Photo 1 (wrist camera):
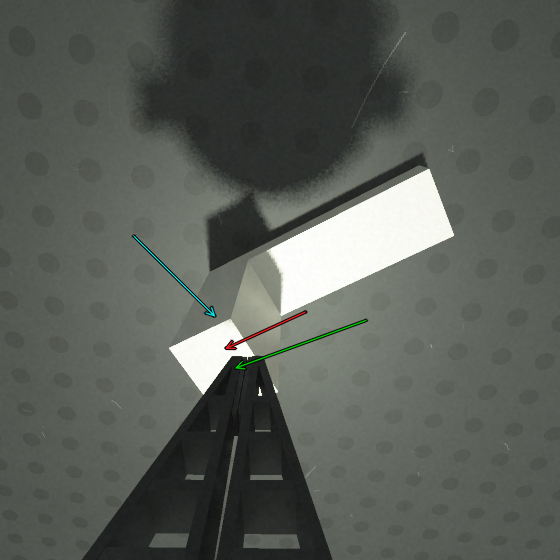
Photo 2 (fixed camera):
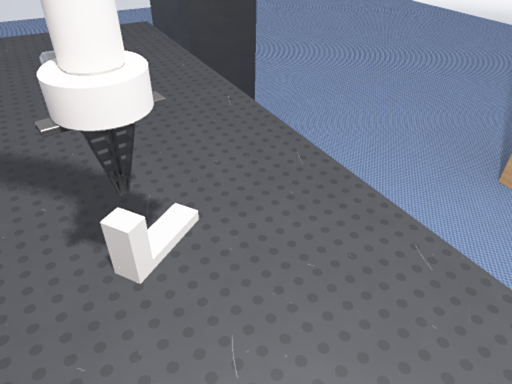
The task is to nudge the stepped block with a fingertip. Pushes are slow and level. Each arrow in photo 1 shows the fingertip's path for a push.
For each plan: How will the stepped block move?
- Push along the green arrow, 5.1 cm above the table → It slides, and turns clockwise by about 25° (seen from above).
